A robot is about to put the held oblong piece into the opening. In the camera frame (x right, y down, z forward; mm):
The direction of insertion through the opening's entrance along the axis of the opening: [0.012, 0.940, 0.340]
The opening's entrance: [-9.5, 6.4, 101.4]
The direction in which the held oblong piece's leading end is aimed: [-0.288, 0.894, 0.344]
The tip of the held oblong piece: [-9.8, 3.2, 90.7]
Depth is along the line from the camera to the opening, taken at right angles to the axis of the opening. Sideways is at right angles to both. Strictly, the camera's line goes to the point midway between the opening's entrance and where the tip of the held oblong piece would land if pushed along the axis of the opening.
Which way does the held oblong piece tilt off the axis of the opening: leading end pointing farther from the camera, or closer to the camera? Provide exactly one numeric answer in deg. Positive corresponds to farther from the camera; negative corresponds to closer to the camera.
3
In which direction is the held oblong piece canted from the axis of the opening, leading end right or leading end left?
Left
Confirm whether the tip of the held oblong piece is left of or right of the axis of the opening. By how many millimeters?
Left, 1 mm
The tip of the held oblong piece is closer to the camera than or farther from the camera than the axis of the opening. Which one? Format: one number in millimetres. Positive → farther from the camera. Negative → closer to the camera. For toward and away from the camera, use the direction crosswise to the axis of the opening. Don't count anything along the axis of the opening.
-9
